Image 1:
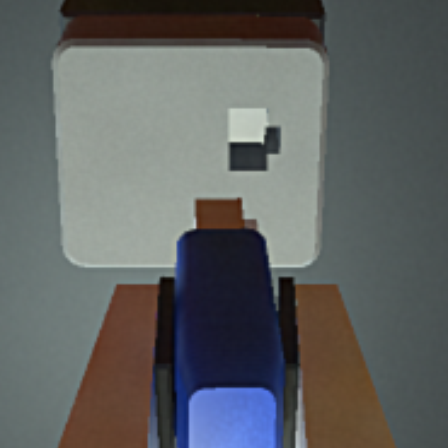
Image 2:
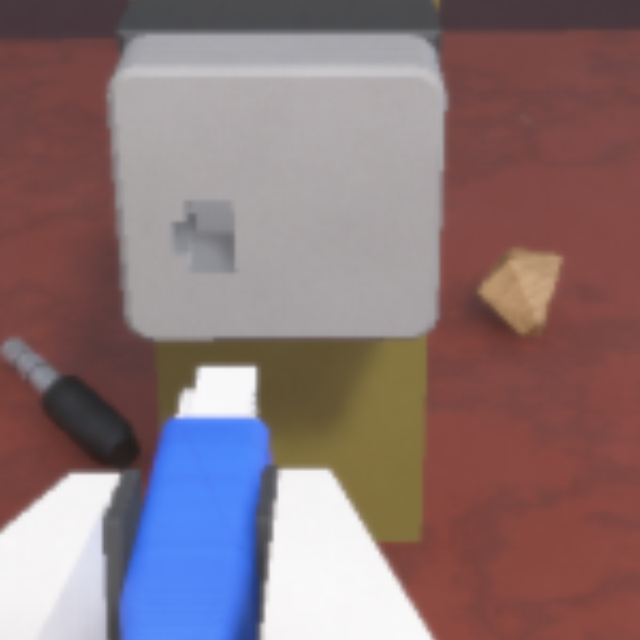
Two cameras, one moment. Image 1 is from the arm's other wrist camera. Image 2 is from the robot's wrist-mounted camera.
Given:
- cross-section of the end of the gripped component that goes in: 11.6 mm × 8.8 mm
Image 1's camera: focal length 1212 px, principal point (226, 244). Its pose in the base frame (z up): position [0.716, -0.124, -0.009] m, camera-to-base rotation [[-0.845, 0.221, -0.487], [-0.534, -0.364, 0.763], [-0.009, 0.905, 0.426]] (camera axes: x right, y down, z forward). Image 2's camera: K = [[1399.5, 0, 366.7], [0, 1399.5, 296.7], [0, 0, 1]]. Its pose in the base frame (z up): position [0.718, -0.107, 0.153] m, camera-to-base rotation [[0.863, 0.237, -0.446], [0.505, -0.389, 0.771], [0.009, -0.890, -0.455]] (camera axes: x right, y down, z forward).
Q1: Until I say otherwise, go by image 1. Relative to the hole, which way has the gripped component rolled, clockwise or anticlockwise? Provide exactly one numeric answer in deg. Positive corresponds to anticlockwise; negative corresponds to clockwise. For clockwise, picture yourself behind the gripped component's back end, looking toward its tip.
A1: 1

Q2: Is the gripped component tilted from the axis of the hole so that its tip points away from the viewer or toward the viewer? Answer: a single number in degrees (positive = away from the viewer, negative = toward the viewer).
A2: -1

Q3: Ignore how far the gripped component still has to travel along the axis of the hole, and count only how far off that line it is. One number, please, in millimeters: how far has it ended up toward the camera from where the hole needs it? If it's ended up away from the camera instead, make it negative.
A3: +2 mm

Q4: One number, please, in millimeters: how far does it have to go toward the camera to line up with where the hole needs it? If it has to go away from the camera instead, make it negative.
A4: -2 mm

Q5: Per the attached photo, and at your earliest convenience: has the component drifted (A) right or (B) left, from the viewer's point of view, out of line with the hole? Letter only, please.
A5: B

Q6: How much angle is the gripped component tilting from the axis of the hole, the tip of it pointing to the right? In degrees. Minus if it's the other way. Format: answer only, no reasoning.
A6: -1

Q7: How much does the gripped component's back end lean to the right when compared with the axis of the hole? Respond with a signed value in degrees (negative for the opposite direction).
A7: 1

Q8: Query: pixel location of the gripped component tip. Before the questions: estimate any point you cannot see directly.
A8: (218, 234)

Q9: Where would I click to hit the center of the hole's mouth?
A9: (248, 140)

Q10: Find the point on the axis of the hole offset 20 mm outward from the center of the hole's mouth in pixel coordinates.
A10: (251, 182)

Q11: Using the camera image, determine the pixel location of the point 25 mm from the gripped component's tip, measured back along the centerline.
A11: (224, 318)

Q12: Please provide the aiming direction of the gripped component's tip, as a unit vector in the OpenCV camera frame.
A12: [-0.04, -0.43, 0.90]

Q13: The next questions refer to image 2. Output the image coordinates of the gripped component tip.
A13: (230, 407)

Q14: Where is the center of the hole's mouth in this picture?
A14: (210, 237)

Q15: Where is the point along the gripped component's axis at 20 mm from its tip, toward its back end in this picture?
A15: (213, 502)

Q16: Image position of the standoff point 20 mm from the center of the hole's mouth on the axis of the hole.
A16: (200, 298)

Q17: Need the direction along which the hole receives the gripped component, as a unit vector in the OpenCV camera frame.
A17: [-0.03, -0.46, 0.89]

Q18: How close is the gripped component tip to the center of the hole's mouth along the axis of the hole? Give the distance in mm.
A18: 45 mm

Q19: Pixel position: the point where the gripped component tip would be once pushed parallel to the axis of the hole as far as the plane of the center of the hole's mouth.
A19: (248, 250)

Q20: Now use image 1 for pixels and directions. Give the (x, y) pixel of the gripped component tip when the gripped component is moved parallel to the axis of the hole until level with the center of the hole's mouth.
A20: (217, 129)

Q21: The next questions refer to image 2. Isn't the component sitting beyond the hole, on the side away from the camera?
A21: Yes

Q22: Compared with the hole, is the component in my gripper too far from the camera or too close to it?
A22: It's too far from the camera.
